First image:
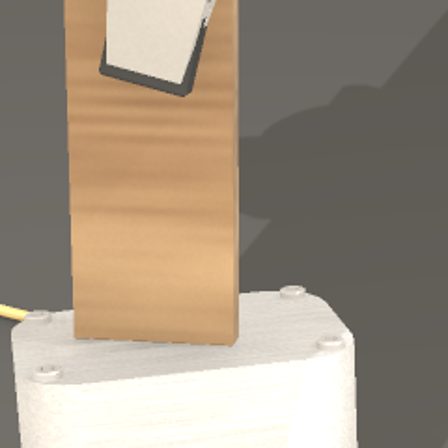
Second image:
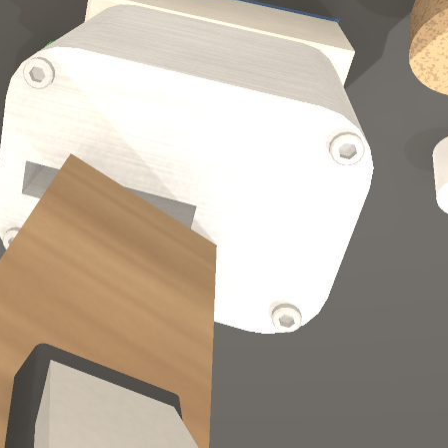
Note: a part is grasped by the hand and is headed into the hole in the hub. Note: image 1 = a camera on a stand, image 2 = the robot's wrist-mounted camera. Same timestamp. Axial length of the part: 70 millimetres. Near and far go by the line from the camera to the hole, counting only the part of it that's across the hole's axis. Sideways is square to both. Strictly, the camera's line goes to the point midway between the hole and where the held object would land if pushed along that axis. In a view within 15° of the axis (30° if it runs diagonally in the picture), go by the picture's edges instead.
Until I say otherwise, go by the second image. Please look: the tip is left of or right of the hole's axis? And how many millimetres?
5.6 mm right
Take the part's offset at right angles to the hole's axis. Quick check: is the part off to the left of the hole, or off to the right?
It's off to the right.
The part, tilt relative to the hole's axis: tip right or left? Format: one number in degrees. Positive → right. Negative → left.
-3
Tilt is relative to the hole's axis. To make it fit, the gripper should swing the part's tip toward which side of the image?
Right
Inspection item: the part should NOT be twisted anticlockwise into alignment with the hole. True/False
False
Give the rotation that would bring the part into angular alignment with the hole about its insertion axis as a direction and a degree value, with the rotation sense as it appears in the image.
anticlockwise 21 deg
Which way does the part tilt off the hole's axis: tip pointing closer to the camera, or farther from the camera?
Farther
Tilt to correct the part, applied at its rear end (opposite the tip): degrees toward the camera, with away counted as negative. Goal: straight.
-2°
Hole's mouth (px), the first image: [126, 345]
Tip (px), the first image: [156, 338]
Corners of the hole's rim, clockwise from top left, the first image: [40, 348], [206, 331], [212, 342], [42, 359]
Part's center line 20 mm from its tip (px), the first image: [155, 233]
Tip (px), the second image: [136, 210]
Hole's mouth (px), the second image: [106, 199]
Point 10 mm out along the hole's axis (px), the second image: [91, 226]
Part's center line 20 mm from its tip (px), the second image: [116, 272]
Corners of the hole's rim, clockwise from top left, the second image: [25, 160], [196, 206], [188, 239], [21, 193]
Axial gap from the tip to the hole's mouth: 0.8 mm
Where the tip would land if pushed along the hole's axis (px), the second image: [137, 208]
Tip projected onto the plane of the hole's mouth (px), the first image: [157, 342]
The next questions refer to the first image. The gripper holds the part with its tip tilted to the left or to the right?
The tip is tilted to the left.
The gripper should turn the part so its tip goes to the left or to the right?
So the tip goes to the right.
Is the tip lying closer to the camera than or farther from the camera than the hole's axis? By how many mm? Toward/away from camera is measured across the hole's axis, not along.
0.4 mm farther
